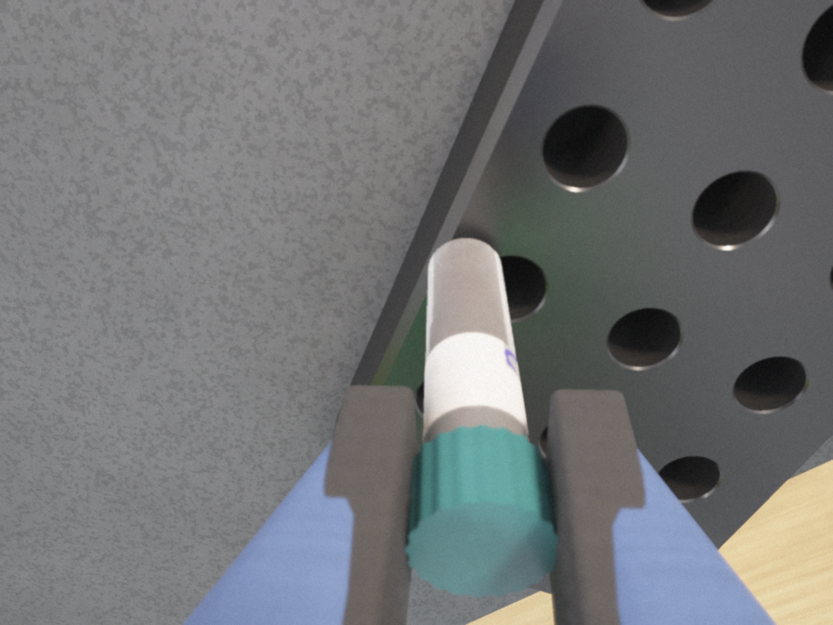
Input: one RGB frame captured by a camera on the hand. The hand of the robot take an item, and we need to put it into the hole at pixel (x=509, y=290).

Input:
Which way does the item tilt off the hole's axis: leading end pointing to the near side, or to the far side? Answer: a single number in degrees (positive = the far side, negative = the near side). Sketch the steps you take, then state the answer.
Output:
Leading end at (464, 267)
50 mm back along its center line: (480, 518)
If it were straight, that would be at (476, 507)
The difference has a component of 12.3 px to the far side
At about 6.93 px/mm, that's 12.3 / 6.93 = 1.8 mm
Its rear end leans asin(1.8 / 50) = 2° that way, so its leading end points to the near side
Answer: -2

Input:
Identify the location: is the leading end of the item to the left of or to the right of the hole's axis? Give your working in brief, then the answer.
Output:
Leading end at (464, 267), hole at (509, 290)
Gap along the axis ≈ 2.2 mm
Pushed straight in, it lands at (464, 261)
Its miss has a component of 41.4 px left
Scale that way ≈ 5.99 px/mm
Offset = 41.4 / 5.99 = 6.9 mm
Answer: Left

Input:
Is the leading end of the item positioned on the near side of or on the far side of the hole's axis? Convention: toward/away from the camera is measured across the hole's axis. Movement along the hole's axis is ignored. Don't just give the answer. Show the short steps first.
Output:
Leading end at (464, 267), hole at (509, 290)
Gap along the axis ≈ 2.2 mm
Pushed straight in, it lands at (464, 261)
Its miss has a component of 33.5 px to the near side
Scale that way ≈ 5.21 px/mm
Offset = 33.5 / 5.21 = 6.4 mm
Answer: Near side

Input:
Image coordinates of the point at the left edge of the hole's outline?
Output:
(472, 294)

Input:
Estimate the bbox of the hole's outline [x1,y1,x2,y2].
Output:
[472, 257, 546, 321]

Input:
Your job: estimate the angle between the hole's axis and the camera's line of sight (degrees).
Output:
31°

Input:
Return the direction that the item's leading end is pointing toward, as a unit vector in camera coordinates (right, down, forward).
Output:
[0.03, -0.56, 0.83]

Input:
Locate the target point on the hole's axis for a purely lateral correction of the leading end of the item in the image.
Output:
(510, 296)
